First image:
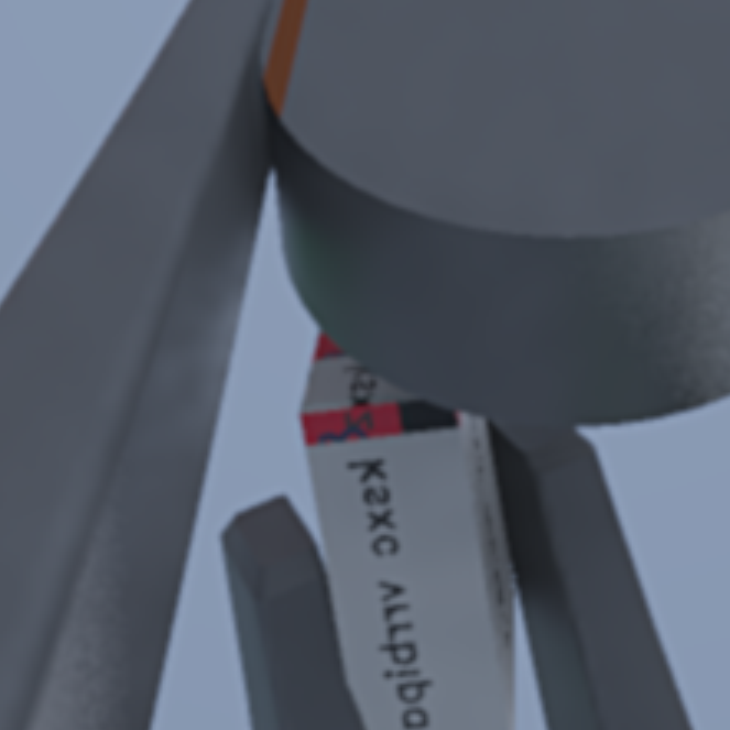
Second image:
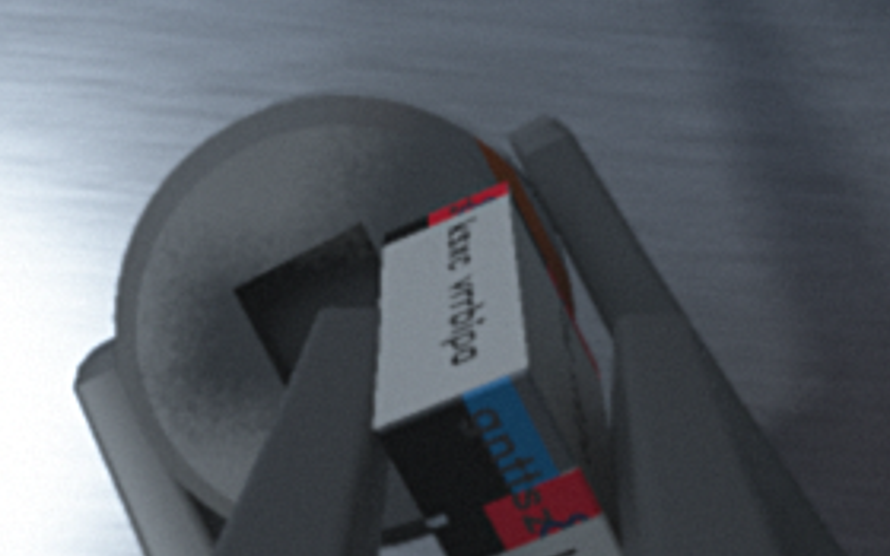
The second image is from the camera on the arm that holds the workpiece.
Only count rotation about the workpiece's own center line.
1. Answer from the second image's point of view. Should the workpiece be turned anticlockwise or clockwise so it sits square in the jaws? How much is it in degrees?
25.1 degrees clockwise
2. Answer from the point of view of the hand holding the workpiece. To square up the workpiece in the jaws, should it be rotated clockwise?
Yes
